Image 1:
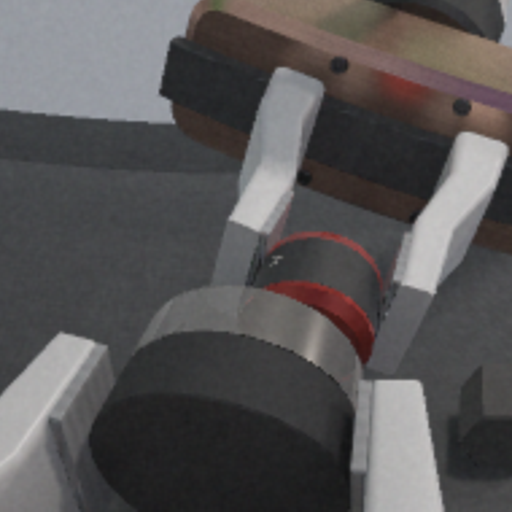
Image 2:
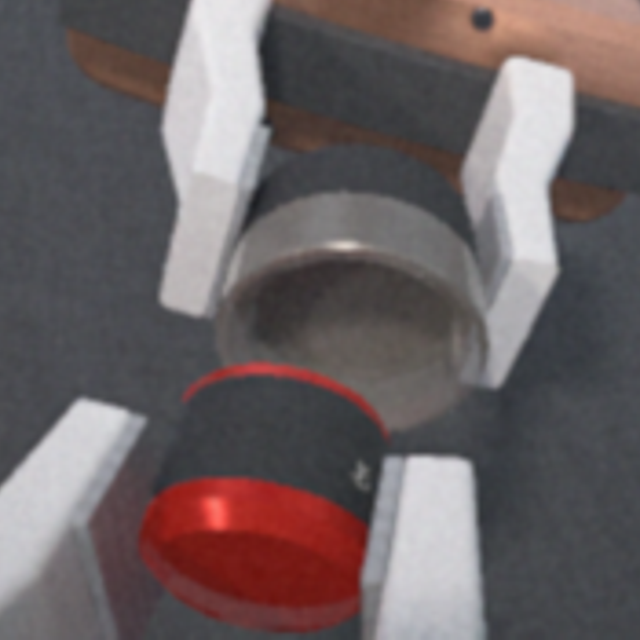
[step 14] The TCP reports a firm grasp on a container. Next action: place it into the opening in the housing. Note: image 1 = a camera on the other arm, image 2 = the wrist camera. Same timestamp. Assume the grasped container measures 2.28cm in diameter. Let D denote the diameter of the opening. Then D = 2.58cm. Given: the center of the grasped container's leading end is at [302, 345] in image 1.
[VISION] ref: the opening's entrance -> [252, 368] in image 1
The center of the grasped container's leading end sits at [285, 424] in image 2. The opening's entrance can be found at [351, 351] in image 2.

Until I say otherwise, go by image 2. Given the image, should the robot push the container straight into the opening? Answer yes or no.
No. Tilt the container's rear end 2° to the right, pivoting on its leading end. Move the container 6.5 mm to the right and 2.7 mm nearer to the camera. Then push it straight in.
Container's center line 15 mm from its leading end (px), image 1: [316, 297]
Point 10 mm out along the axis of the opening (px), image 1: [263, 330]
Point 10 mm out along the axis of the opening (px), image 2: [348, 407]
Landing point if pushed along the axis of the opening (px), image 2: [294, 359]
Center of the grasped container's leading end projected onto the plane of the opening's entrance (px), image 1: [292, 389]
